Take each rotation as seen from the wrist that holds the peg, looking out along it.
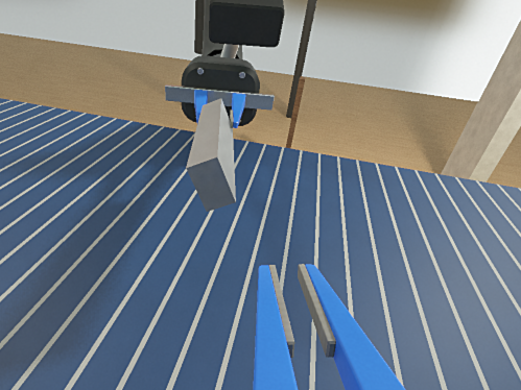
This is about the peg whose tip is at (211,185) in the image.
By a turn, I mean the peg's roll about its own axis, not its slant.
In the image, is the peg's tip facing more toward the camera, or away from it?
toward
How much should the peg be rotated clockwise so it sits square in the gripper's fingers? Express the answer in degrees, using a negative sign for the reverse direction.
-25
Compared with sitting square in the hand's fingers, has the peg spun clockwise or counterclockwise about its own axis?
clockwise
